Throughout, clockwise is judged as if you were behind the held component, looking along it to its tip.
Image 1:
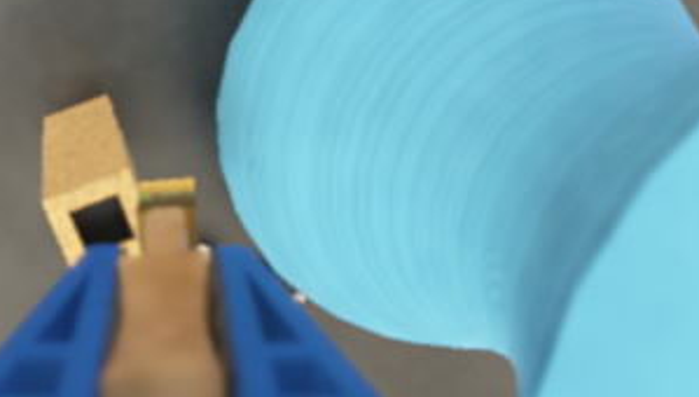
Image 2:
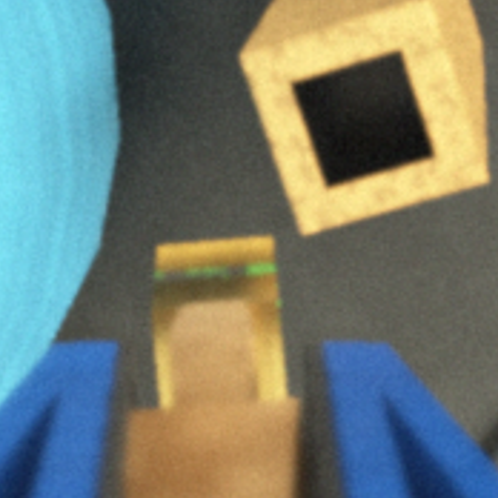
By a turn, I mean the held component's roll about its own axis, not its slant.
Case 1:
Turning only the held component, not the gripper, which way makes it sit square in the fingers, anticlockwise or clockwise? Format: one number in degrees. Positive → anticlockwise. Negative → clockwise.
-5.0
